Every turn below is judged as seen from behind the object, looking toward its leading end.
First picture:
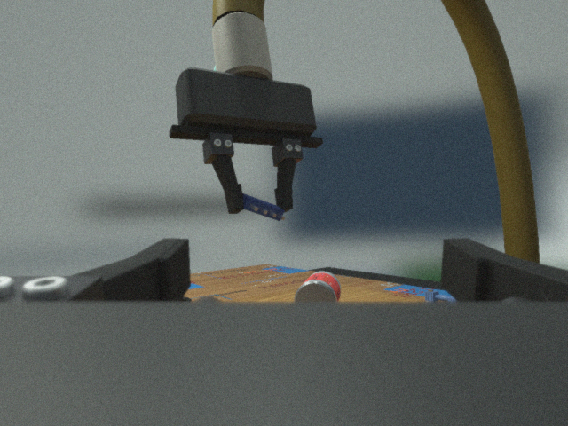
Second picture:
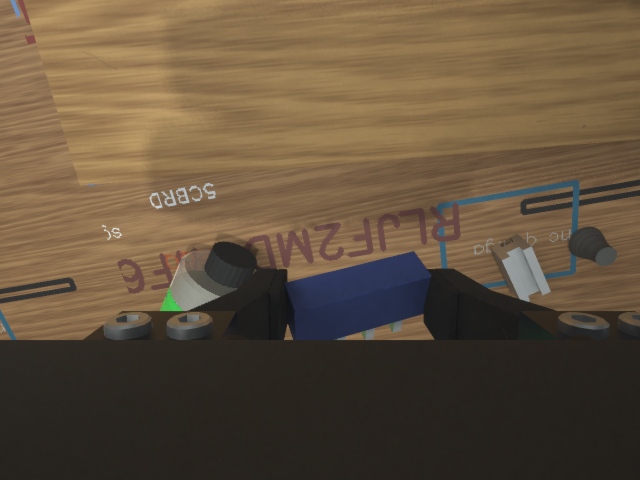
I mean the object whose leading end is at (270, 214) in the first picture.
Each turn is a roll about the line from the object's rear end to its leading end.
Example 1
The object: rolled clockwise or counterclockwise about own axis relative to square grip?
counterclockwise

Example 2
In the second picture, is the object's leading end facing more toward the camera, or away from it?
away

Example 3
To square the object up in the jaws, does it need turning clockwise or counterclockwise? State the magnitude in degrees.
clockwise, 18.6 degrees
